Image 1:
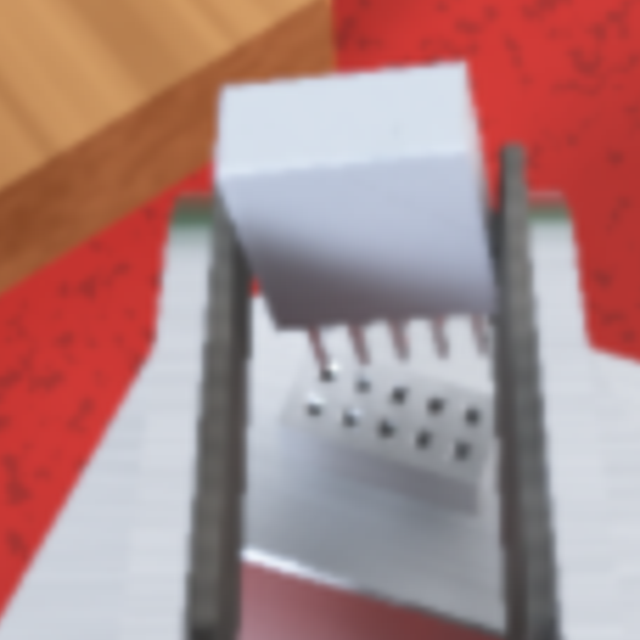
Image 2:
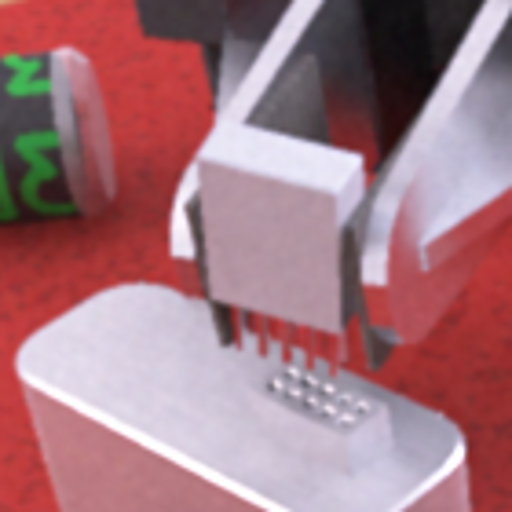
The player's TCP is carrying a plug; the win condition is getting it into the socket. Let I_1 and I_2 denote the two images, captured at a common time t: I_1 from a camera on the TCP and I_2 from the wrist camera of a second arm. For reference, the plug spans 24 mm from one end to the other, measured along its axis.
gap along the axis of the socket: 6.7 mm
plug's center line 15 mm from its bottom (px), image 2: (284, 233)
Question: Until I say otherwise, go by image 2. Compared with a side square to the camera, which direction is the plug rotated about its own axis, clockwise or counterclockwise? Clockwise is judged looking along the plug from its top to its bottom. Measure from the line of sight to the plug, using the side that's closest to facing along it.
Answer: clockwise
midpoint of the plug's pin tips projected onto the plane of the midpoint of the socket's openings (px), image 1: (405, 385)
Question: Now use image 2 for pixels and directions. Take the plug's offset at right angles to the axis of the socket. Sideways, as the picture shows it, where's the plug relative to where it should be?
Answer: Too far left
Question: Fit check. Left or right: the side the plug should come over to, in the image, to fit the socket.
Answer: Right
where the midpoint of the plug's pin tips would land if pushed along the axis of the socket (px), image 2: (301, 406)
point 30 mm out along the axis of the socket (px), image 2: (273, 136)
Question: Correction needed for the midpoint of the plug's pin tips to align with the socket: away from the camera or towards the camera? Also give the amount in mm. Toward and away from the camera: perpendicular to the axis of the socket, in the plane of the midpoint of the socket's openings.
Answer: 1.1 mm away
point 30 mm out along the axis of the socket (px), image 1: (383, 171)
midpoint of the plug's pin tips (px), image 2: (292, 353)
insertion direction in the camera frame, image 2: [0.05, 0.72, 0.70]
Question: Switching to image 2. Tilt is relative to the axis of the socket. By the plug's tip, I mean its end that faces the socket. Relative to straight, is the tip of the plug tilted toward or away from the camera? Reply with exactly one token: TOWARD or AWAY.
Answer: AWAY
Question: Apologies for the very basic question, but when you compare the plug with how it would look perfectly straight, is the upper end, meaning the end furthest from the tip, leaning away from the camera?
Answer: No
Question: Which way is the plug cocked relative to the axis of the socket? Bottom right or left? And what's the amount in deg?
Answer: 4.7° left
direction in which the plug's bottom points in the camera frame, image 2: [-0.06, 0.64, 0.77]
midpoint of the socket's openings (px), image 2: (316, 397)
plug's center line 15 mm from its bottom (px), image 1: (366, 208)
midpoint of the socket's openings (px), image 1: (391, 411)
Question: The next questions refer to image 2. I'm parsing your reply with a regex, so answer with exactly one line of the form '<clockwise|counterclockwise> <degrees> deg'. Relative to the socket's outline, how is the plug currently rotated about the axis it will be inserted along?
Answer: counterclockwise 19.3 deg
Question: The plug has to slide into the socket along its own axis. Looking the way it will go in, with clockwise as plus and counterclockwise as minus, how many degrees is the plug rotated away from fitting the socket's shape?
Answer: -19.3°
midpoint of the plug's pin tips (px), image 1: (404, 339)
